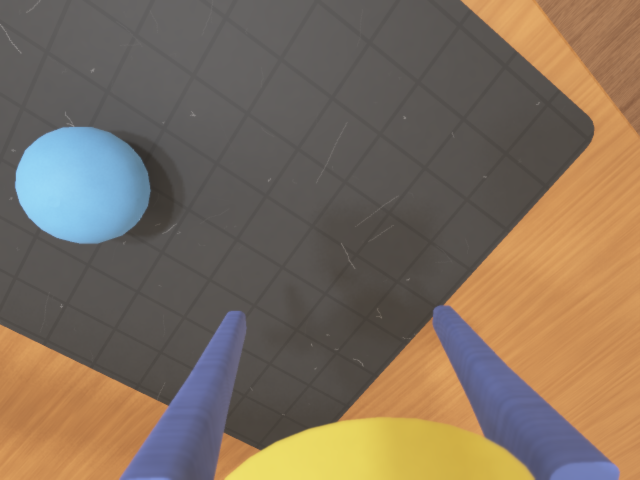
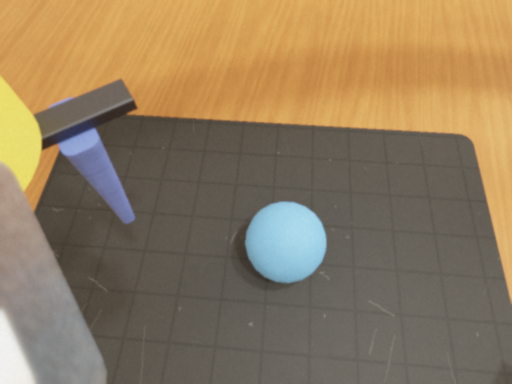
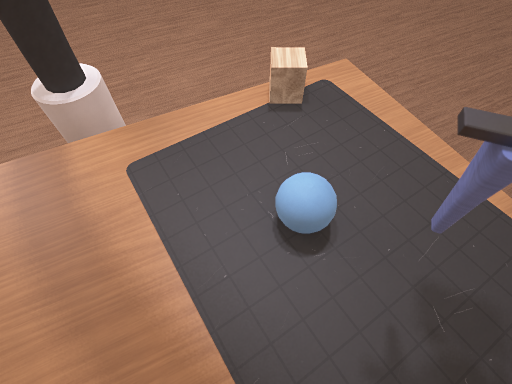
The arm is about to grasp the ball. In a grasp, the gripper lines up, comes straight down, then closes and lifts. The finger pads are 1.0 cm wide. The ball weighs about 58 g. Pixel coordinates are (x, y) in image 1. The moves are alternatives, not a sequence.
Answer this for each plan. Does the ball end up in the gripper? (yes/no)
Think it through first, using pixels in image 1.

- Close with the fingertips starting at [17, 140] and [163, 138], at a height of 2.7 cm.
Way in: clear.
The fingers overlap it by 2.4 cm from their tips.
They meet a corner or a slope.
That's too steep for friction to hold.
Answer: no

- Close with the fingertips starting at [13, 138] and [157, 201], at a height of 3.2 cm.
Way in: clear.
The fingers overlap it by 2.5 cm from their tips.
Width at the pads: 5.4 cm
Once gripped, the pads press on it about 15° from head-on.
Weight: about 58 g
Center of mass: [87, 186], 0.9 cm horizontally from the middle of where it's gripped
The pads can hold that.
Answer: yes

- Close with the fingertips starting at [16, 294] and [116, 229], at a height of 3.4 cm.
Way in: a finger hits the ball at [100, 230].
Answer: no
